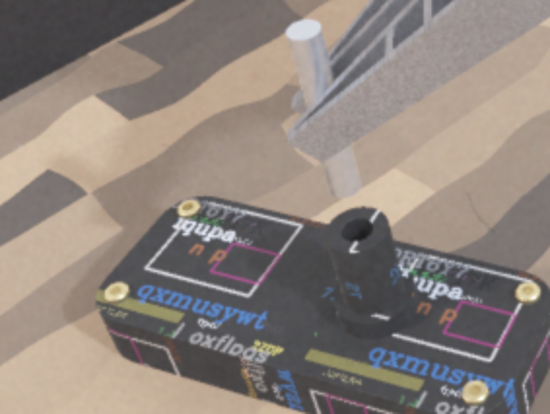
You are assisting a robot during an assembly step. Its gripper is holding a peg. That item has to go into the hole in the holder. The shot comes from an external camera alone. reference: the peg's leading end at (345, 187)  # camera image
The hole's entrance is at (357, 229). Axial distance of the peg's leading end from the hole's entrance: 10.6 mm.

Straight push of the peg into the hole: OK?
Yes. It's lined up and straight, so slide it straight in.
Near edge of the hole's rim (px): (360, 240)
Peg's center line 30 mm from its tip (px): (309, 51)
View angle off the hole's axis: 46°
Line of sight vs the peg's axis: 48°
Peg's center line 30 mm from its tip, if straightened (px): (309, 52)
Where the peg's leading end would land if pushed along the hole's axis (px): (357, 229)
